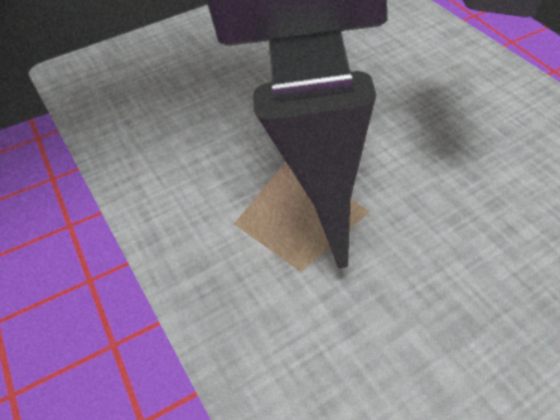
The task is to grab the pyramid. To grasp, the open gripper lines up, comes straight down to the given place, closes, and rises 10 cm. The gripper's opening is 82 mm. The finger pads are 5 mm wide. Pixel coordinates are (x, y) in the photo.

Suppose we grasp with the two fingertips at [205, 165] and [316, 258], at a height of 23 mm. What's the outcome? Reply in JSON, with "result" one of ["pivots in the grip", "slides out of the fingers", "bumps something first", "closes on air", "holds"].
{"result": "closes on air"}
